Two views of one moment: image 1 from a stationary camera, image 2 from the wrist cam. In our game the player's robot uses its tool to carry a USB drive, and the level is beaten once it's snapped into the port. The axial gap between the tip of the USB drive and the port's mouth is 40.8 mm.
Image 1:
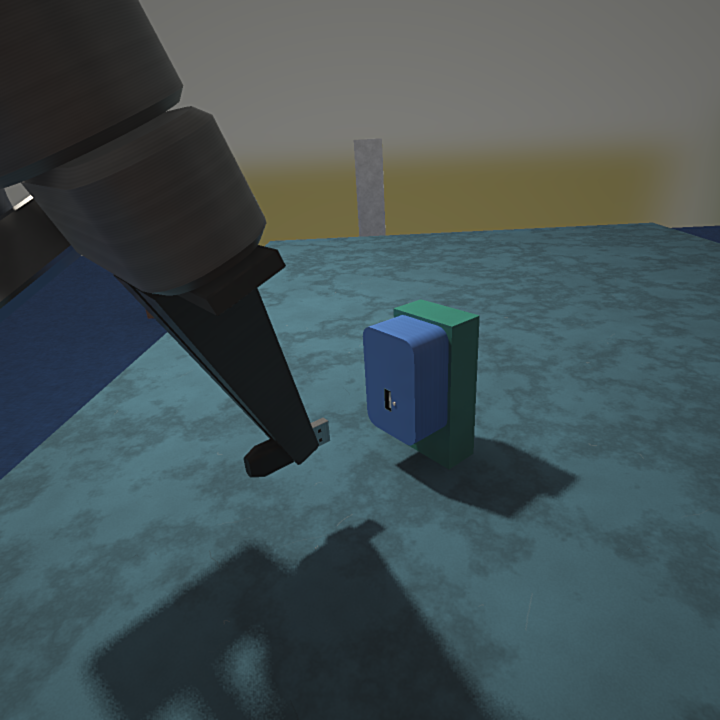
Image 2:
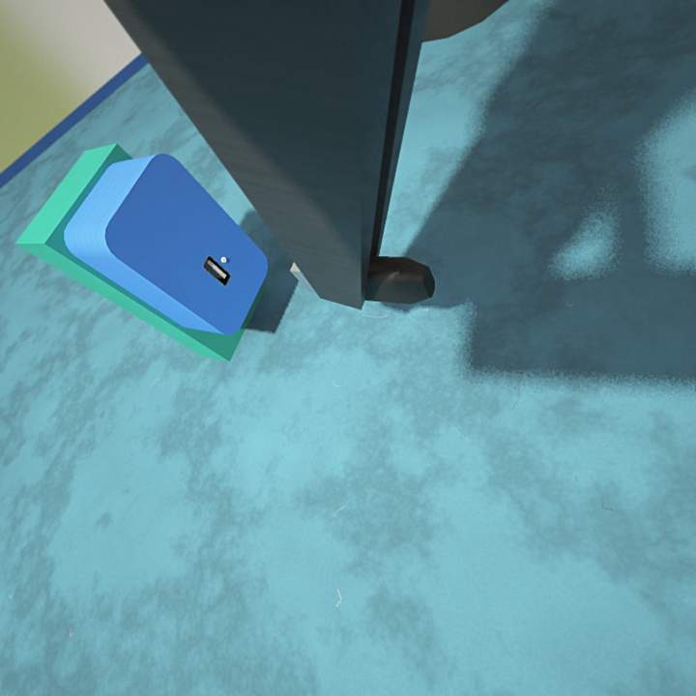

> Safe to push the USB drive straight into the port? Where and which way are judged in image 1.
Yes. It's lined up and straight, so slide it straight in.
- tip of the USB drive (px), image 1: [326, 429]
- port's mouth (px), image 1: [387, 400]
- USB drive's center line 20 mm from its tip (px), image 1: [292, 445]
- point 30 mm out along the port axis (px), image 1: [344, 420]
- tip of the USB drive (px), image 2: [301, 276]
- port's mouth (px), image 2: [217, 271]
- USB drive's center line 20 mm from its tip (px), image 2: [354, 278]
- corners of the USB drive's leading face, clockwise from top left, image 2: [294, 258], [313, 280], [308, 292], [289, 270]
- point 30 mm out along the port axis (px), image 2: [276, 274]
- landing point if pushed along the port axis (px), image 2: [217, 271]
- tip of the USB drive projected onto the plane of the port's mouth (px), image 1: [387, 400]

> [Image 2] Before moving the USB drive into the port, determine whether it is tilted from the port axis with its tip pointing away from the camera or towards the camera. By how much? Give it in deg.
0 degrees
